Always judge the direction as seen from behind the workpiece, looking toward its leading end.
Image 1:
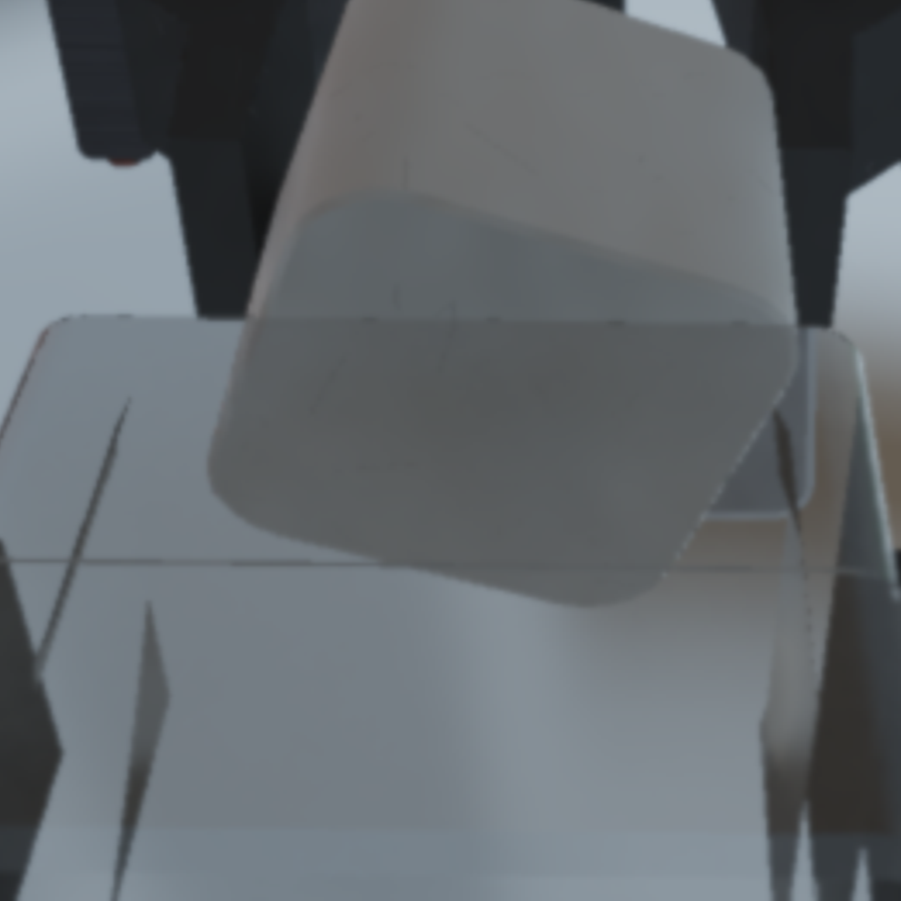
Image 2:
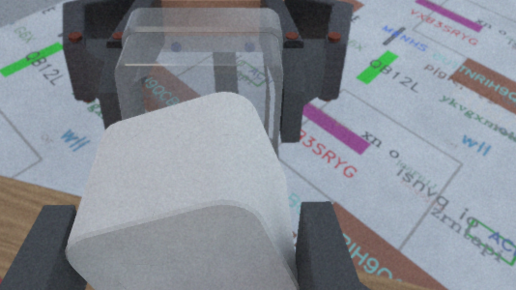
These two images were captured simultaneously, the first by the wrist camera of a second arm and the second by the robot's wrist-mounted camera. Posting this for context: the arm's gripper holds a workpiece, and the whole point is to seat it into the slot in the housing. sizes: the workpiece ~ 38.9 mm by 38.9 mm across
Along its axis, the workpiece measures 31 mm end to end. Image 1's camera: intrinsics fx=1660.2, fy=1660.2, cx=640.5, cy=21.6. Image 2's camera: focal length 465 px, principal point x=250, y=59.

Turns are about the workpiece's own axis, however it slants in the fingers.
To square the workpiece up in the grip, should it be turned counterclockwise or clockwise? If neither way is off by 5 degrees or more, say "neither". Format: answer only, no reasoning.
Clockwise
